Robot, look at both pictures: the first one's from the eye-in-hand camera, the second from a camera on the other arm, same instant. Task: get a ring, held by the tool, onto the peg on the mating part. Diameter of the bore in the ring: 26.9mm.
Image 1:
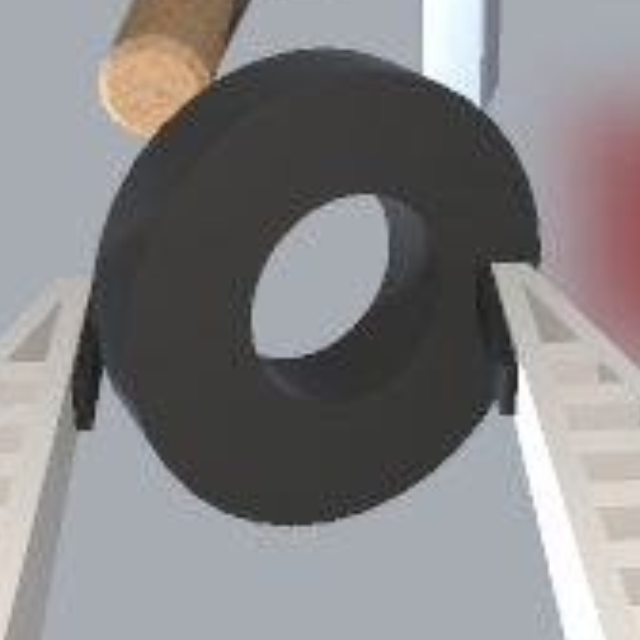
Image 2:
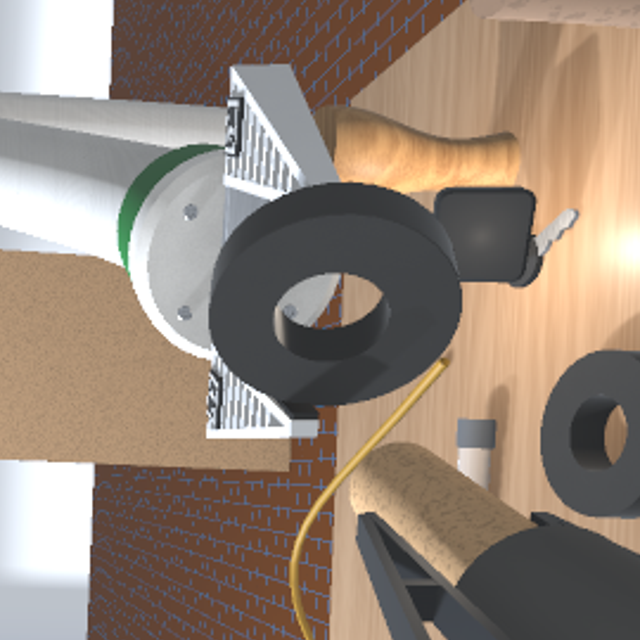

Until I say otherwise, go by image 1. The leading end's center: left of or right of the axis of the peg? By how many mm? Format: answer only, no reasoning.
right, 27.0 mm
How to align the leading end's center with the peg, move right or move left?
left
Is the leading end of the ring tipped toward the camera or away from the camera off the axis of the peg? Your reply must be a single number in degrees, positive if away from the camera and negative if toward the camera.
+19
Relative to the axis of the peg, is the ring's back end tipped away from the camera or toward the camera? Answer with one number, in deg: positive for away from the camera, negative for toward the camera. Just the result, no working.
-19
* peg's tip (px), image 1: [153, 92]
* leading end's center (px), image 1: [302, 261]
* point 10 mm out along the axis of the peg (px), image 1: [142, 121]
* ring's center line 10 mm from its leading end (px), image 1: [337, 289]
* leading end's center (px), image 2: [330, 319]
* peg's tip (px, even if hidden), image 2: [392, 483]
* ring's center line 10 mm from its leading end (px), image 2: [328, 294]
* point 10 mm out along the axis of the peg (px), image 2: [375, 468]
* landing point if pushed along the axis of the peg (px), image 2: [399, 352]
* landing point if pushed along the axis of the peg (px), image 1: [316, 102]
